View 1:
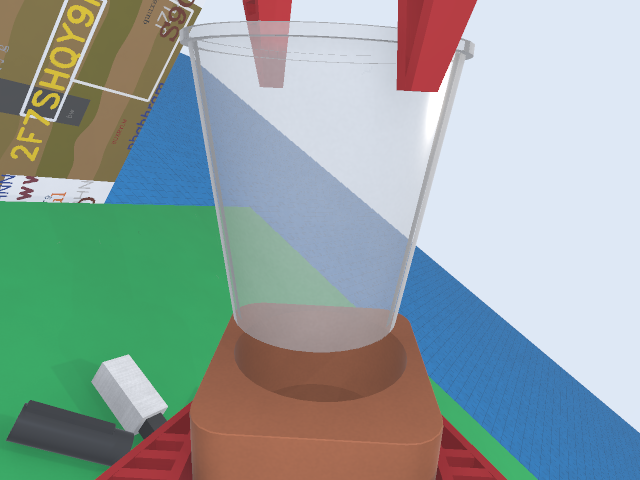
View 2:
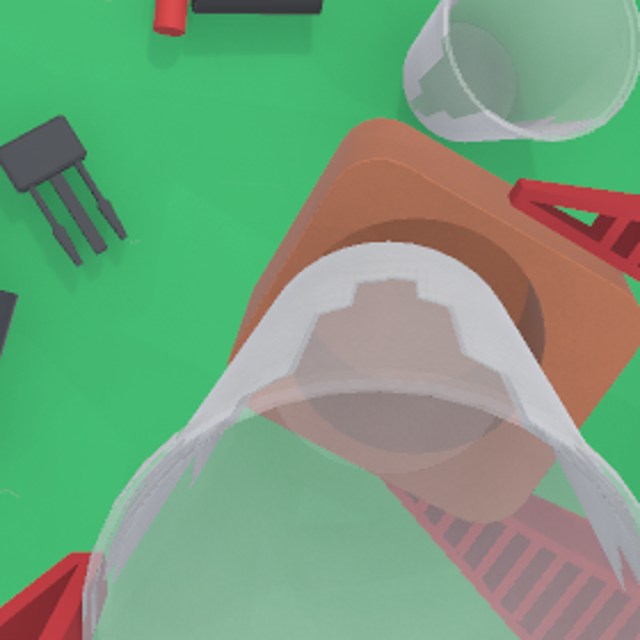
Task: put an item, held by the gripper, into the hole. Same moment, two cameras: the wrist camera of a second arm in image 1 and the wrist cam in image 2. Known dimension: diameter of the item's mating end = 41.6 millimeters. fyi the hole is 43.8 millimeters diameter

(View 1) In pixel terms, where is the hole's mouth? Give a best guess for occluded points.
x=320, y=348
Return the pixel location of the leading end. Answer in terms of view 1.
x=314, y=310
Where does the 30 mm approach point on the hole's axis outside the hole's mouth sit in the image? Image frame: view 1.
x=326, y=236
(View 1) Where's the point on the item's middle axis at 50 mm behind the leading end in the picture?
x=324, y=109
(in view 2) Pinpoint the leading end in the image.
x=387, y=362
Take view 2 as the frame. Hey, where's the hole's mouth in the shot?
x=415, y=340
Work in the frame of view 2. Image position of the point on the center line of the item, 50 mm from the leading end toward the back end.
x=380, y=558
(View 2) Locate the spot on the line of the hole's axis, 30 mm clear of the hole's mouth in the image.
x=416, y=433
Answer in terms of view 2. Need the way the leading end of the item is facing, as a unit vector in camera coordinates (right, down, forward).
[0.02, -0.32, 0.95]
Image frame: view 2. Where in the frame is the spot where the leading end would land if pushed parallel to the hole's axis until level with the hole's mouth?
x=388, y=338
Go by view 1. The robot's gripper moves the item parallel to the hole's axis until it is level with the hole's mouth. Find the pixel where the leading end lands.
x=313, y=340
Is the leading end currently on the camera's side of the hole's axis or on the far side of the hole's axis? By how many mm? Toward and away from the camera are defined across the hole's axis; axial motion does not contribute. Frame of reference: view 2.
Camera's side, 0.3 mm
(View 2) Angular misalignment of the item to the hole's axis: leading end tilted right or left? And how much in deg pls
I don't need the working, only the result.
0.0°
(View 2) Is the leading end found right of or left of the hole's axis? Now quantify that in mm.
Left, 4.5 mm
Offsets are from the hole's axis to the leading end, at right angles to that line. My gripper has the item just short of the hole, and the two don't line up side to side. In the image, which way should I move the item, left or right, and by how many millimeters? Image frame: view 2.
Right, 4.5 mm
